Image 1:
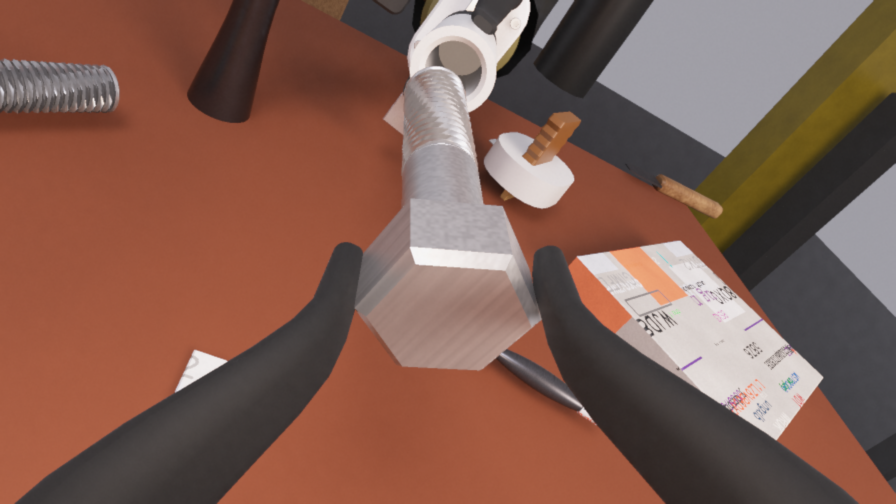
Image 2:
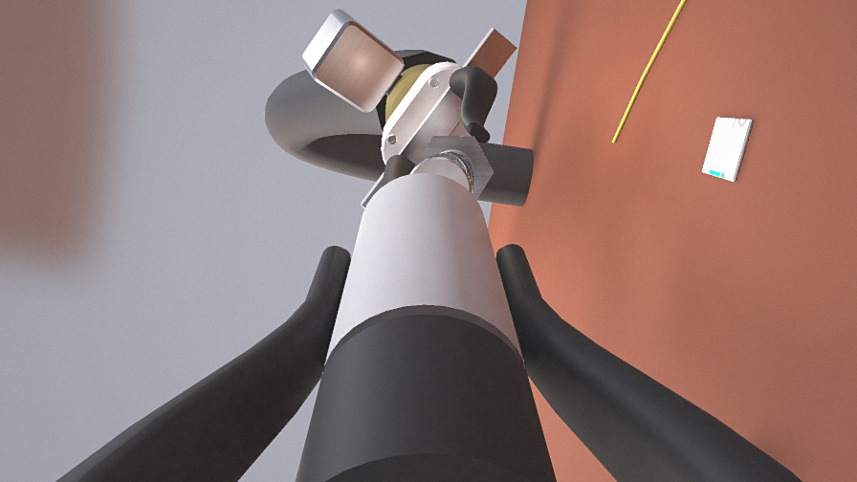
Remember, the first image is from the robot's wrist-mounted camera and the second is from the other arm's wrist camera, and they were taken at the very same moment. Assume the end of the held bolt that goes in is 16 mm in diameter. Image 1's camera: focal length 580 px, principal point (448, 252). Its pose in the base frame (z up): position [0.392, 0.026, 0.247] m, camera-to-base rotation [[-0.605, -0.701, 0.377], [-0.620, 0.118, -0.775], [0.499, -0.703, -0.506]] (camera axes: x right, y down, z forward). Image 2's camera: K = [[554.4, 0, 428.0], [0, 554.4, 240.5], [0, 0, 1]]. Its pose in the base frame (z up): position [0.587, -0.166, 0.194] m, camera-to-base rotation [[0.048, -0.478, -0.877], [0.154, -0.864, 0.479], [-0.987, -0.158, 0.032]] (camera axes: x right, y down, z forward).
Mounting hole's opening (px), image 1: (452, 71)
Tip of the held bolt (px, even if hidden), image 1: (434, 94)
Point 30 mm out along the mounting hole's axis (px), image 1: (444, 91)
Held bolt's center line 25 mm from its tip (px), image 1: (437, 142)
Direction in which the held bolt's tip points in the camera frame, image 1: [-0.05, -0.63, 0.77]
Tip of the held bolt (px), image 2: (438, 190)
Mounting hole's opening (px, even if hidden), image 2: (423, 233)
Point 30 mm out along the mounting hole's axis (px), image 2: (422, 184)
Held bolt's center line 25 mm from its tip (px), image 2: (445, 181)
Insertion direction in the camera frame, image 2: [0.01, 0.42, -0.91]
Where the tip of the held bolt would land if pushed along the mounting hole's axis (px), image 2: (441, 228)
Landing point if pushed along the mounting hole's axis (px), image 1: (442, 79)
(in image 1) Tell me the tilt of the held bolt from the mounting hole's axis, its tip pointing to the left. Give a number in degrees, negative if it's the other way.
7
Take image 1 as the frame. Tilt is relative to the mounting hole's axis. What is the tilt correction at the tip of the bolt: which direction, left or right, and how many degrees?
Right, 7°
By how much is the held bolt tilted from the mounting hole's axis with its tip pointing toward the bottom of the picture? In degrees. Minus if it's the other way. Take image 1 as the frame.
-13
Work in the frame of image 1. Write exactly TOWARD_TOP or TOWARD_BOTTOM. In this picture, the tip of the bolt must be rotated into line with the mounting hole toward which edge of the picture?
TOWARD_BOTTOM
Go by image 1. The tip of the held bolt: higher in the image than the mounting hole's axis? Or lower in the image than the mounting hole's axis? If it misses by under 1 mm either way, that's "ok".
Lower
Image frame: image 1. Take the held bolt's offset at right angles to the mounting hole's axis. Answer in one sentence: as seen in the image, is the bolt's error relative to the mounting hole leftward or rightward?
Its error is leftward.
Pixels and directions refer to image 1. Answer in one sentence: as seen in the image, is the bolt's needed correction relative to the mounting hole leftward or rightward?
Its needed correction is rightward.
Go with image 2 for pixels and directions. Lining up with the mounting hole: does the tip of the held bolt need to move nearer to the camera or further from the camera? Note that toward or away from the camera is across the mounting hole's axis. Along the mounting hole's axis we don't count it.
Further
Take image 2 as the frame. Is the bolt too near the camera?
Yes
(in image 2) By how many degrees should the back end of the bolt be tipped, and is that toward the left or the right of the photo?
5°, toward the left.
